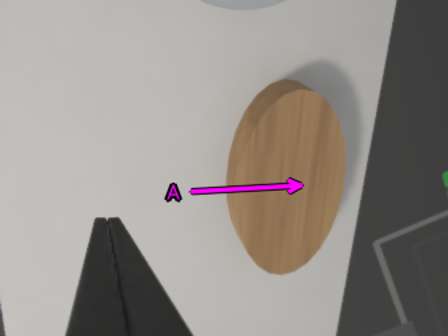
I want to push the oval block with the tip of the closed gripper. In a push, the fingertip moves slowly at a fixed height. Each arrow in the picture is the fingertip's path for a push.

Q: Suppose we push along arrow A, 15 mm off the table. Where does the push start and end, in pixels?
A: From (192, 191) to (300, 185)

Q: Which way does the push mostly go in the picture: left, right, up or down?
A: right

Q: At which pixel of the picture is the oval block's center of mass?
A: (283, 181)

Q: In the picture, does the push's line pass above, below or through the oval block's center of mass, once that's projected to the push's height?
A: Through it

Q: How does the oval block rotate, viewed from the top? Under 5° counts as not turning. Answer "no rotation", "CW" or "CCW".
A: no rotation
